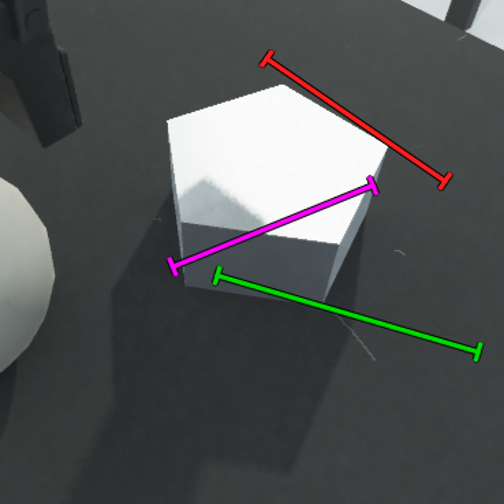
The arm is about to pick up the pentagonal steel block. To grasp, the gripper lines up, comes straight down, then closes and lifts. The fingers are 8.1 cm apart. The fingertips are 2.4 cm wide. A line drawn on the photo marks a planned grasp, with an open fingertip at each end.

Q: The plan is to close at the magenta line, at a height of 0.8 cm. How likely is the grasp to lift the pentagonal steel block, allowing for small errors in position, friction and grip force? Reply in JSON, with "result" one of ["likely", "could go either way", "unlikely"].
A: {"result": "likely"}
